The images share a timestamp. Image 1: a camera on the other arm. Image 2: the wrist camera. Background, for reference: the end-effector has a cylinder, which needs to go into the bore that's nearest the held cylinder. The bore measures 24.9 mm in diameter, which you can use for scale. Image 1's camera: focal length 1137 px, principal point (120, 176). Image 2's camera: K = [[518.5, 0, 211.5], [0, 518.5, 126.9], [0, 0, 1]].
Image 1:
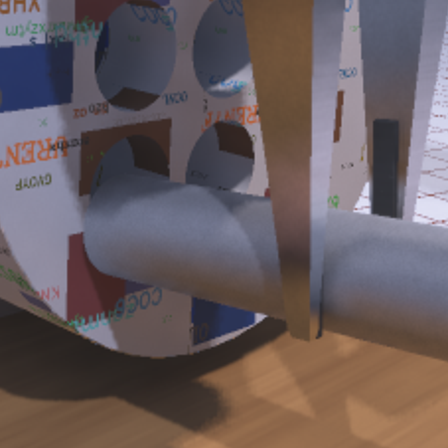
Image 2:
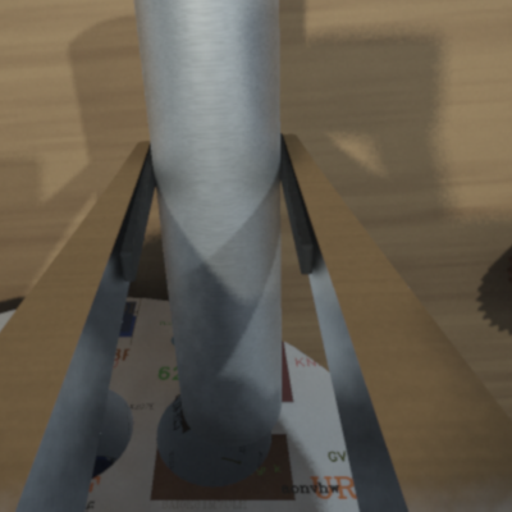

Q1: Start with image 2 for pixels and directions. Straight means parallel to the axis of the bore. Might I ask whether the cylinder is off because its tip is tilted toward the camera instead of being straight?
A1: No

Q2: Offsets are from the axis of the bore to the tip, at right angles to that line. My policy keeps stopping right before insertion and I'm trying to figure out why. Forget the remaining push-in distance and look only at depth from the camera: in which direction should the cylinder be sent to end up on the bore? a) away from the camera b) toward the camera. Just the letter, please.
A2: b

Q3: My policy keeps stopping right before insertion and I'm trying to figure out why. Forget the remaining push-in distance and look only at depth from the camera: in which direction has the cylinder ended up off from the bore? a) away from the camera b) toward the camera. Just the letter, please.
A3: a

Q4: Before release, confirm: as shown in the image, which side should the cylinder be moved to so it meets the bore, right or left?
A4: Left

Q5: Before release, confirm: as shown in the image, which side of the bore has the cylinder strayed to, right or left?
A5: Right
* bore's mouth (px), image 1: (130, 189)
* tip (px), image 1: (120, 224)
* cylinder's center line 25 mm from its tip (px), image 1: (205, 242)
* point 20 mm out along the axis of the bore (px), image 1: (195, 210)
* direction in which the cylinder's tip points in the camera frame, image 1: [-0.71, -0.12, 0.70]
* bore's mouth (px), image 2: (214, 430)
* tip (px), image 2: (231, 398)
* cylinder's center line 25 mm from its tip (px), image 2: (226, 315)
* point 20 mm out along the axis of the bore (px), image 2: (211, 356)
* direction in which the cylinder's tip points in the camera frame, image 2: [0.06, 0.91, 0.40]
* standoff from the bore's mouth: 1.3 mm
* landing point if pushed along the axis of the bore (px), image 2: (231, 403)
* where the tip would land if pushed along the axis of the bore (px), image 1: (116, 223)

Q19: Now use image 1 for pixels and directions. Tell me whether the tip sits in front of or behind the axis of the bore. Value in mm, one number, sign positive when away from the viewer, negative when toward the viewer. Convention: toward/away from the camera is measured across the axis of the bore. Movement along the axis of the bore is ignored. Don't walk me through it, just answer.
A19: -0.8

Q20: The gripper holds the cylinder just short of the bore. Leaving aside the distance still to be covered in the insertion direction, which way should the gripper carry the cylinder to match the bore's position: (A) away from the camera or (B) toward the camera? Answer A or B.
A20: A
